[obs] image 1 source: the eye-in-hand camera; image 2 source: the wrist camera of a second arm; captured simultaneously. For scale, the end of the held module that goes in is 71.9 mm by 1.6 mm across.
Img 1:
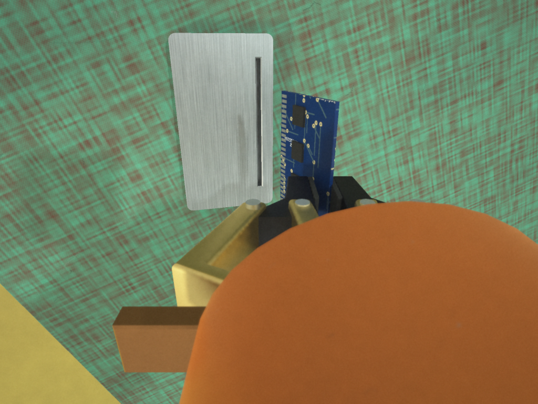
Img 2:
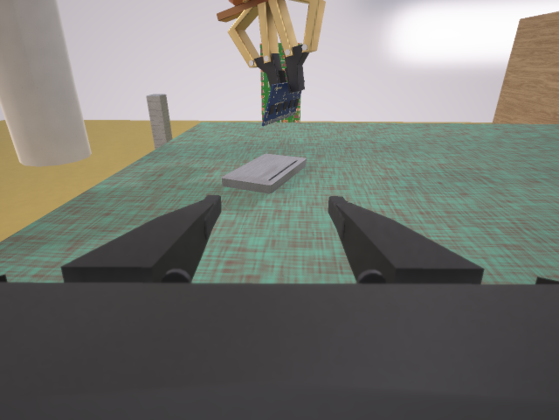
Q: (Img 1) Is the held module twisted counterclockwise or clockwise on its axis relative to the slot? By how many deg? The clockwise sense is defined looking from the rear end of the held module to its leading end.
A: 0 deg
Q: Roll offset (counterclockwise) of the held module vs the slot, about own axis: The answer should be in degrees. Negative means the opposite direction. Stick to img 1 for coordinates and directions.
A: 0
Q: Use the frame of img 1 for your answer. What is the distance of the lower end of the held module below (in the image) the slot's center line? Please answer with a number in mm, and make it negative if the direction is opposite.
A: 9.8
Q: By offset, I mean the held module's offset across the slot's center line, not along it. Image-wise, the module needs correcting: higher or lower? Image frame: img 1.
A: Higher
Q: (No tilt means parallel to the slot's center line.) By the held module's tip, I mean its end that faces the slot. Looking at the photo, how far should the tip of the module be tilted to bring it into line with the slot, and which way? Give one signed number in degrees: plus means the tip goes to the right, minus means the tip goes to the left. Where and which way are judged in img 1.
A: 17°
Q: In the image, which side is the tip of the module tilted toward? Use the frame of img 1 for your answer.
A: Left
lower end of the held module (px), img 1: [281, 173]
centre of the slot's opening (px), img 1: [259, 127]
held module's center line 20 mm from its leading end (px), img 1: [307, 188]
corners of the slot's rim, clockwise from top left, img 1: [256, 59], [260, 59], [261, 184], [258, 185]
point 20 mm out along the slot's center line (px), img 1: [267, 135]
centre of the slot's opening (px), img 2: [284, 169]
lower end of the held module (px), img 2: [279, 119]
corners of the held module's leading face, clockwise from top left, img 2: [262, 125], [292, 114], [294, 115], [264, 126]
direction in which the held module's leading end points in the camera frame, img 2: [-0.26, 0.82, 0.50]
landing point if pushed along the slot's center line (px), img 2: [280, 171]
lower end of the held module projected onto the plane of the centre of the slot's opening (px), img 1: [259, 144]
